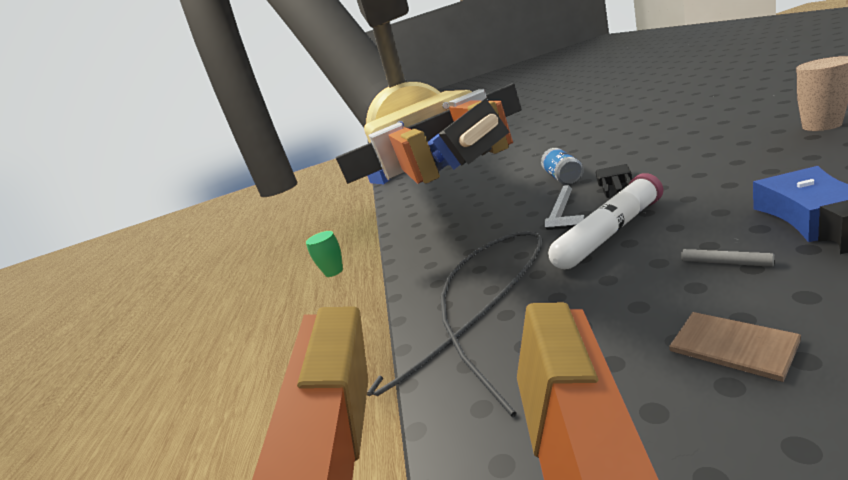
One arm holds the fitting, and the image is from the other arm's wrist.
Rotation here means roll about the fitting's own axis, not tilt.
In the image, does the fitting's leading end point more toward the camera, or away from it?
Toward

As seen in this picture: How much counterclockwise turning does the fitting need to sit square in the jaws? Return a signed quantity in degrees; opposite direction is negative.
-15

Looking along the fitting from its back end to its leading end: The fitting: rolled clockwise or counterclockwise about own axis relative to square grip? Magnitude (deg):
Clockwise, 15°

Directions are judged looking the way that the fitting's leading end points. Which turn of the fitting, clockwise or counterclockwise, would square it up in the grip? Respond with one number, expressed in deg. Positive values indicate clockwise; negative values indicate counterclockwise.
-15

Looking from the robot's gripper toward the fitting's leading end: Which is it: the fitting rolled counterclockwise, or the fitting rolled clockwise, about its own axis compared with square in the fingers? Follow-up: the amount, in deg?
Clockwise, 15°
